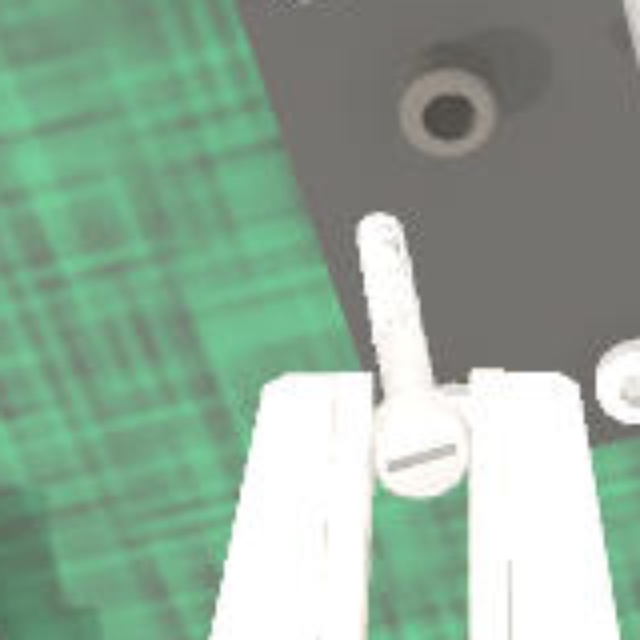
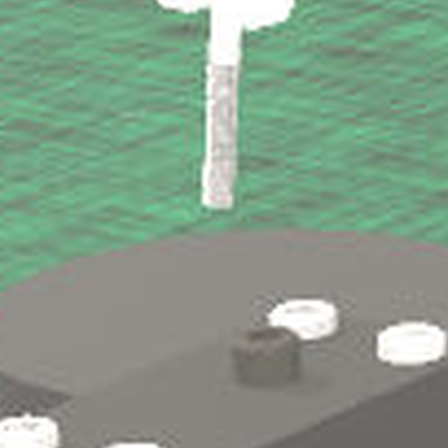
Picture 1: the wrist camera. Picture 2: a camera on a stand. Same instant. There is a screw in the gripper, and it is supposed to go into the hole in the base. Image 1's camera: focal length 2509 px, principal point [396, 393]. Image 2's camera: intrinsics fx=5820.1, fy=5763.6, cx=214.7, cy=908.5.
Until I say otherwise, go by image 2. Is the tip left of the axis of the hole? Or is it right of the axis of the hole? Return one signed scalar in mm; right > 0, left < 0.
-3.6
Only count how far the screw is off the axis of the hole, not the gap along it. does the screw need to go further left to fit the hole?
no
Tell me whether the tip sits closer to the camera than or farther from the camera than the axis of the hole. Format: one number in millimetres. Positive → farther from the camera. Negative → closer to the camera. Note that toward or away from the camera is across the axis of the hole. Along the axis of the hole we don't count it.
+3.5
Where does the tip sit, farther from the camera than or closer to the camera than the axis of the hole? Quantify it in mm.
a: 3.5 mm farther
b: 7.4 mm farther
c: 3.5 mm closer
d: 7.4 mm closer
a
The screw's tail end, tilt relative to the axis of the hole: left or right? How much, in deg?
Right, 6°
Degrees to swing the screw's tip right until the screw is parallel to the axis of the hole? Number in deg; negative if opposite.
+6
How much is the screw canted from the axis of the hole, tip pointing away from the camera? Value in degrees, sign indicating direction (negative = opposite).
+1
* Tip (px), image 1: [379, 232]
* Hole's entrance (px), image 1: [449, 117]
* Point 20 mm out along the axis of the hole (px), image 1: [461, 276]
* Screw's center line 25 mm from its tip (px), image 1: [418, 438]
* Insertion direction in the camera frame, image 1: [-0.02, -0.58, 0.82]
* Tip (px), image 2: [218, 203]
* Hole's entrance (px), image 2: [264, 335]
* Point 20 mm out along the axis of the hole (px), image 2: [251, 139]
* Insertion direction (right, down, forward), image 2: [0.07, 0.91, 0.41]
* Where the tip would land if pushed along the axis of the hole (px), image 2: [227, 326]
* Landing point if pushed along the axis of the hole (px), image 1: [377, 134]
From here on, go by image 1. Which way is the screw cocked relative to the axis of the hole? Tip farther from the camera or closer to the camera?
Farther
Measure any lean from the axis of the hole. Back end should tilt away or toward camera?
away
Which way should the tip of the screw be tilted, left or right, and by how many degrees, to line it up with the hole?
Right, 4 degrees
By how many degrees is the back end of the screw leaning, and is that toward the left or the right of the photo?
4°, toward the right.
